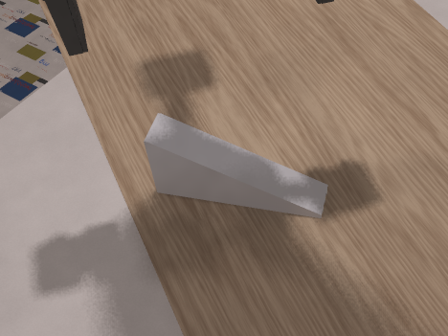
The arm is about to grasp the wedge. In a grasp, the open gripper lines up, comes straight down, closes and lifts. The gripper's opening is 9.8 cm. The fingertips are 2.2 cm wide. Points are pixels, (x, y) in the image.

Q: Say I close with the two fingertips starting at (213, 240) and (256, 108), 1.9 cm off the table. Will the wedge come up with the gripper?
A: Yes
